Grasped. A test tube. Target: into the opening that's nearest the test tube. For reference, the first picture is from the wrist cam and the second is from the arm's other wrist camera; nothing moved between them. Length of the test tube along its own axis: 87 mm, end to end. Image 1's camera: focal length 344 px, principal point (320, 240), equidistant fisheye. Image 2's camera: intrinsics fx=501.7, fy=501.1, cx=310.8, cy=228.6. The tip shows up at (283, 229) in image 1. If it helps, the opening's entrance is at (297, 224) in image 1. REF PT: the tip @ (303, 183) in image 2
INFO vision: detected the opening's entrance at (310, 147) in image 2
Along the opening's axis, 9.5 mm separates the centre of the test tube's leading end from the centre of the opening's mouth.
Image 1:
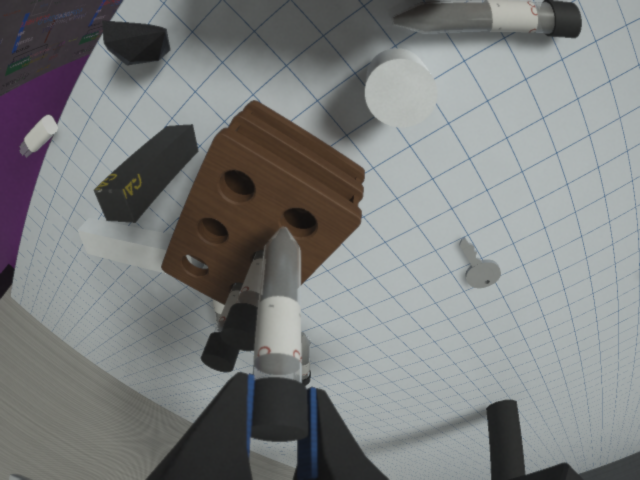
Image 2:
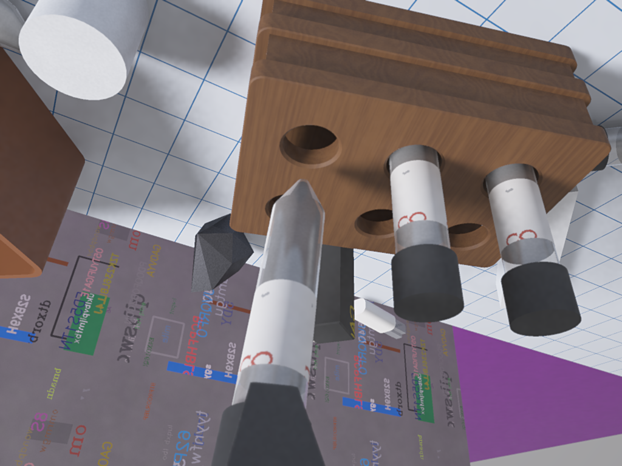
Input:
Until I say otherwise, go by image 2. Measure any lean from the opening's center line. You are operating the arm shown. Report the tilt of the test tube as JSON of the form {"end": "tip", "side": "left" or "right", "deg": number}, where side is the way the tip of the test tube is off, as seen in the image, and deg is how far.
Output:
{"end": "tip", "side": "right", "deg": 3}

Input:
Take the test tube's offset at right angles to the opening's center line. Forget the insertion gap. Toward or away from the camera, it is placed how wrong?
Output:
Too far away from the camera

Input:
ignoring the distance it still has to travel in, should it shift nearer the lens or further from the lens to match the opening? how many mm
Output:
nearer the lens, 6 mm
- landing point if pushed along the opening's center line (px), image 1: (288, 216)
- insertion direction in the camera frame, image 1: [0.14, -0.64, 0.75]

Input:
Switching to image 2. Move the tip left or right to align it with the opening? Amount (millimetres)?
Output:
2 mm right

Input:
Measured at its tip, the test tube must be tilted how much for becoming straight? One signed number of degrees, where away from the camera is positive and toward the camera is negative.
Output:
-10°

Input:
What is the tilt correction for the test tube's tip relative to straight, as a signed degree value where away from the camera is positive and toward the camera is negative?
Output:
-10°
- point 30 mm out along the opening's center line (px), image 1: (283, 270)
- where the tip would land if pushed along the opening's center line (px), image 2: (304, 159)
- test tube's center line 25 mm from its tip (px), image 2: (293, 244)

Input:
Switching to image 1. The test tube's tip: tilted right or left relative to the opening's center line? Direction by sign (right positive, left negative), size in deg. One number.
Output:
-11
